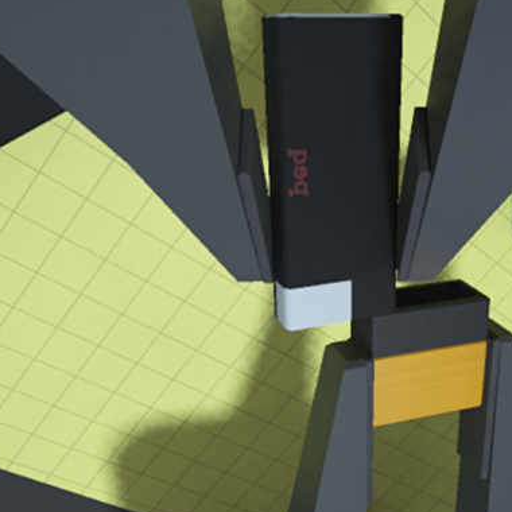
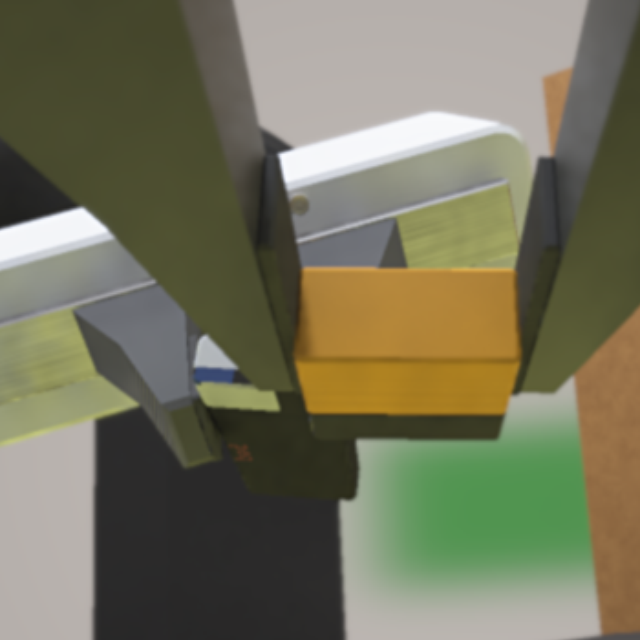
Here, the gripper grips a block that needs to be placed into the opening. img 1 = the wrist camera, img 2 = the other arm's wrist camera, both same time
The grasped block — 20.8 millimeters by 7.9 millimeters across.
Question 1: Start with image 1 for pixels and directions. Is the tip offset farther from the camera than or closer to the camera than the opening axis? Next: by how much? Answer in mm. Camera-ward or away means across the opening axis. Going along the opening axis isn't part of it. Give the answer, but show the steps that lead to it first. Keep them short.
Image 1: tip at [335, 314], opening at [419, 295]
Image 2: tip at [268, 363], opening at [406, 400]
Let g be the gap along the axis, d the offset away from image 1's camera, and s the offset to the right in image 1
s ≈ -15.5 mm
In image 1 it looks -4.0 mm out along the axis: 0.93 g + 0.36 d + 0.02 s = -4.0
In image 2 it looks -5.0 mm out along the axis: 0.41 g + 0.84 d - 0.36 s = -5.0
Solving: g = 1.1 mm, d = -13.1 mm
Final answer: Closer, 13.1 mm

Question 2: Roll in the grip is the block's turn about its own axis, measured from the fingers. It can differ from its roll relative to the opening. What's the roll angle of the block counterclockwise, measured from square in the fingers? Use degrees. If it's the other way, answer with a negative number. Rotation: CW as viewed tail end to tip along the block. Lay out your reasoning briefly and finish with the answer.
Across its tip, its midline runs from [281, 323] to [385, 306]
Square in the fingers, that would run from [279, 314] to [391, 314]
So it's rolled about 23° counterclockwise
Final answer: 23

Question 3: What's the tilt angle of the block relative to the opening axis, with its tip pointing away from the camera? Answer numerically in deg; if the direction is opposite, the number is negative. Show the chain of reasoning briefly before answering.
If it were straight, the block would be seen about 67° from end-on
It's seen about 67° from end-on
Its tail end leans 67 - 67 = 0°
Final answer: 0

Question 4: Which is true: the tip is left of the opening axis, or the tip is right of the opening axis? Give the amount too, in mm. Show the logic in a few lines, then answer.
Tip at [335, 314], opening at [419, 295]
Gap along the axis ≈ 1.2 mm
Pushed straight in, it lands at [335, 320]
Its miss has a component of 83.6 px left
Scale that way ≈ 5.38 px/mm
Offset = 83.6 / 5.38 = 15.5 mm
Final answer: Left, 15.5 mm

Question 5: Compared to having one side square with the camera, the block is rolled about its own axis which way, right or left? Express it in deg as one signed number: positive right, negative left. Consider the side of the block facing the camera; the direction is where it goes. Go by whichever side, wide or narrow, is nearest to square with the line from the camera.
23

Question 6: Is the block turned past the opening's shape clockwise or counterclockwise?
counterclockwise

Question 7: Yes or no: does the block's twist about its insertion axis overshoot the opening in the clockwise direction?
No
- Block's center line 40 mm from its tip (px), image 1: [333, 76]
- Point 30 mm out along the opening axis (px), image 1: [426, 138]
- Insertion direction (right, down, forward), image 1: [0.01, 0.93, 0.38]
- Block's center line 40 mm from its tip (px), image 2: [299, 462]
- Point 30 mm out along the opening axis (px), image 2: [406, 473]
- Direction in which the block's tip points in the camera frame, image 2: [-0.01, -0.38, -0.93]
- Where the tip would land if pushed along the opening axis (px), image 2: [267, 359]
